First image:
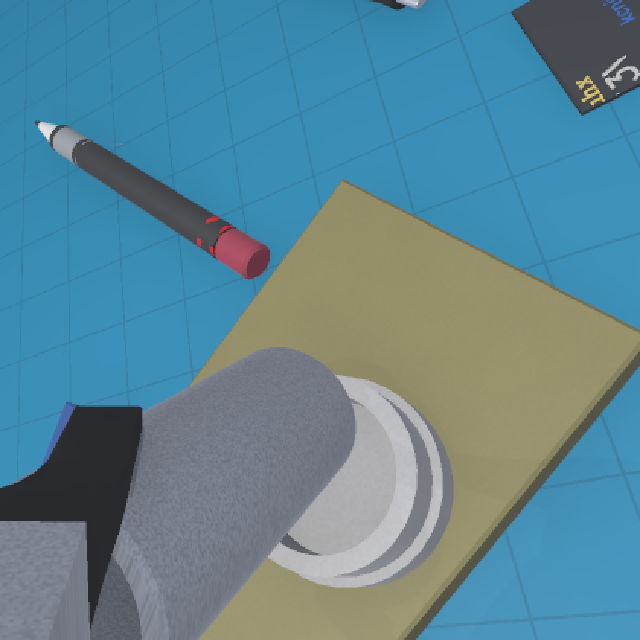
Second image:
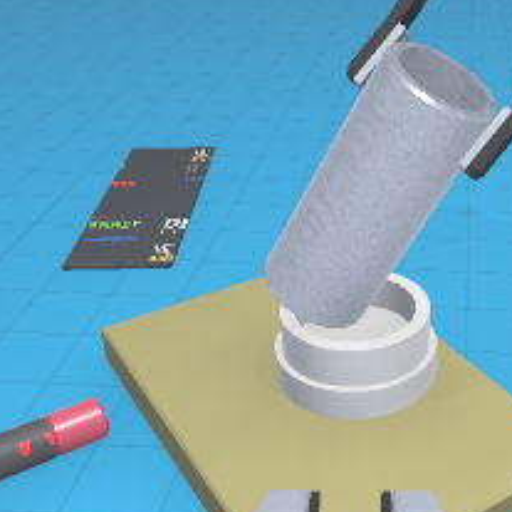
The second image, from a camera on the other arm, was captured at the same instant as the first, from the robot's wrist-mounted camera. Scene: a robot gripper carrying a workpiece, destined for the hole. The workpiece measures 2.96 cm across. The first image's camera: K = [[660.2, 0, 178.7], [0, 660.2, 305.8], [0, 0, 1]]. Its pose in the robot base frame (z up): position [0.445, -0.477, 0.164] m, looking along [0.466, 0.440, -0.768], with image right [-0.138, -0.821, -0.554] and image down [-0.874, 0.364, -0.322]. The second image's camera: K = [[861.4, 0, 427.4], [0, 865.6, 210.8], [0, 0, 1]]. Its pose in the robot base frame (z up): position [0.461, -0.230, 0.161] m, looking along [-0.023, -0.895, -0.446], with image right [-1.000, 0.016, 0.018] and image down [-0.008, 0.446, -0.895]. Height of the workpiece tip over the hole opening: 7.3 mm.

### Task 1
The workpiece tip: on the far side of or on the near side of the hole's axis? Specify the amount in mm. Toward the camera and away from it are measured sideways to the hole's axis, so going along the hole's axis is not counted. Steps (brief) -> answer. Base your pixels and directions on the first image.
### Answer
The first image: tip at [284, 417], hole at [315, 469]
The second image: tip at [316, 285], hole at [355, 306]
Let g be the gap along the axis, d the offset away from the first image's camera, and s the offset downward in the first image
s ≈ -7.7 mm
In the first image it looks 8.8 mm out along the axis: 0.4 g + 0.91 d + 0.06 s = 8.8
In the second image it looks 5.8 mm out along the axis: 0.84 g - 0.42 d - 0.34 s = 5.8
Solving: g = 7.3 mm, d = 7.0 mm
Final answer: far side, 7.0 mm
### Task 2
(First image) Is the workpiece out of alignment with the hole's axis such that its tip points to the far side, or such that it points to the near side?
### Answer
far side
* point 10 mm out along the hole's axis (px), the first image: [295, 463]
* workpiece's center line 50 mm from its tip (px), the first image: [148, 527]
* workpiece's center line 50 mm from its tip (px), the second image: [404, 142]
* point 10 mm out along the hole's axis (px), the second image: [354, 274]
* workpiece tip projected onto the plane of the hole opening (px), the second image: [317, 308]
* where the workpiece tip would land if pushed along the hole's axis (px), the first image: [299, 423]
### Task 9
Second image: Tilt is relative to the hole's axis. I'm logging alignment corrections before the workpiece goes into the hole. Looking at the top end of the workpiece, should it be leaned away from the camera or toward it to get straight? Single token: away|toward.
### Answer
away
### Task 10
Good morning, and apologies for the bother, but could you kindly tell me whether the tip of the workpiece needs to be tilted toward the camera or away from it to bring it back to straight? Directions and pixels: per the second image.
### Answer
Toward
